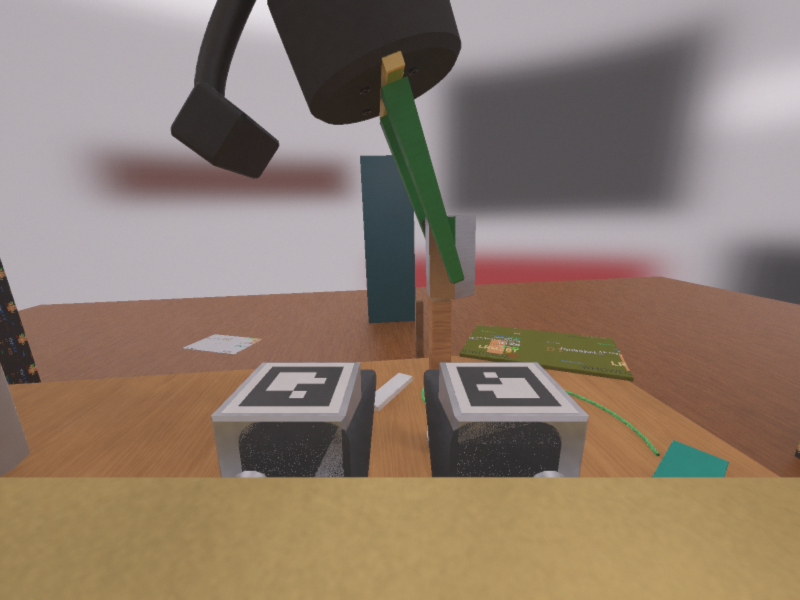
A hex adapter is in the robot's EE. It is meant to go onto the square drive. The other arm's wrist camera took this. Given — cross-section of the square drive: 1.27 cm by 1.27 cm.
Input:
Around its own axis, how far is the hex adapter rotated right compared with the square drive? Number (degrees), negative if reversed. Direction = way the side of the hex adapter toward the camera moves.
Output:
25.4

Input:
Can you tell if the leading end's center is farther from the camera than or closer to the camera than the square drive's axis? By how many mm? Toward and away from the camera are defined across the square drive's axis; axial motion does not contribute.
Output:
Hard to tell from this view: somewhere between 10 mm closer and 2 mm farther. A closer look or another angle would help.

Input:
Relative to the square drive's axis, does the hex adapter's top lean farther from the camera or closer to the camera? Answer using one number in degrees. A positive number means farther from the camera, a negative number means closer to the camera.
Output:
-0.8

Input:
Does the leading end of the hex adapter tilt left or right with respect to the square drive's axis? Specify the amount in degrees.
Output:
Right, 0.7°

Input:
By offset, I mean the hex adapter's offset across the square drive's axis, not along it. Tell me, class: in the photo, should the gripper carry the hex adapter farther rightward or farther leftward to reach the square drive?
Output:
It should carry it farther leftward.

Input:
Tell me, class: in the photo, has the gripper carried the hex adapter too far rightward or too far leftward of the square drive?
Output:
It has carried it too far rightward.
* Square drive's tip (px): (439, 299)
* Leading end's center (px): (449, 293)
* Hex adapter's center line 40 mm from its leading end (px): (449, 228)
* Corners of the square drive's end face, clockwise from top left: (428, 297), (446, 296), (451, 301), (432, 302)
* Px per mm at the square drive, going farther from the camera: 0.4
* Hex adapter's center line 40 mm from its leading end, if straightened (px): (450, 228)
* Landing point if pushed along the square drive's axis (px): (449, 302)
